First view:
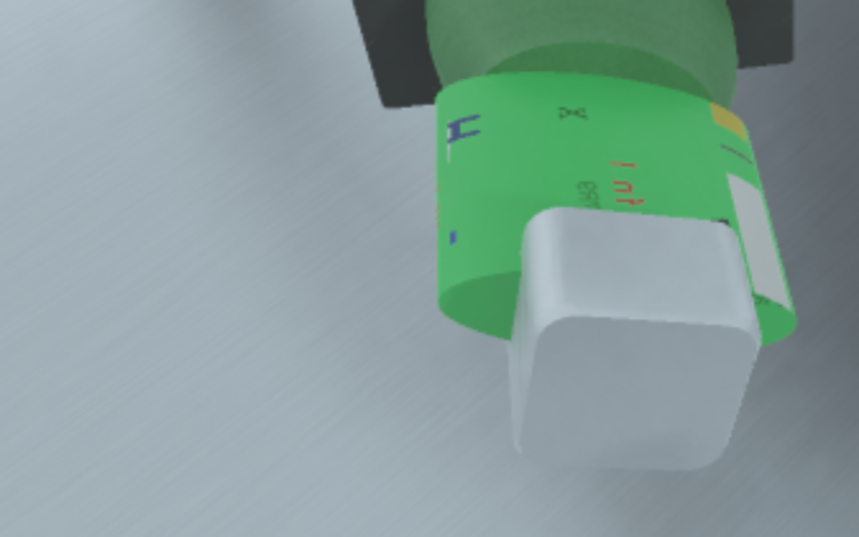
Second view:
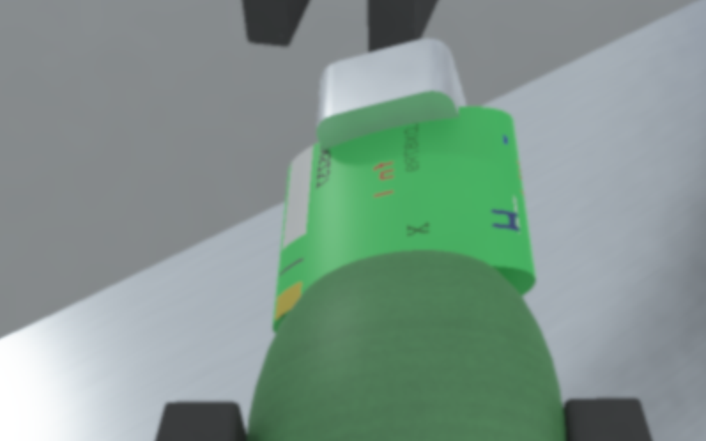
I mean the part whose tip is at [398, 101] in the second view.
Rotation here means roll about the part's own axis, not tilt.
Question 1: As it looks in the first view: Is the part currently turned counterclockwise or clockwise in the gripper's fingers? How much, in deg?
Clockwise, 16 degrees
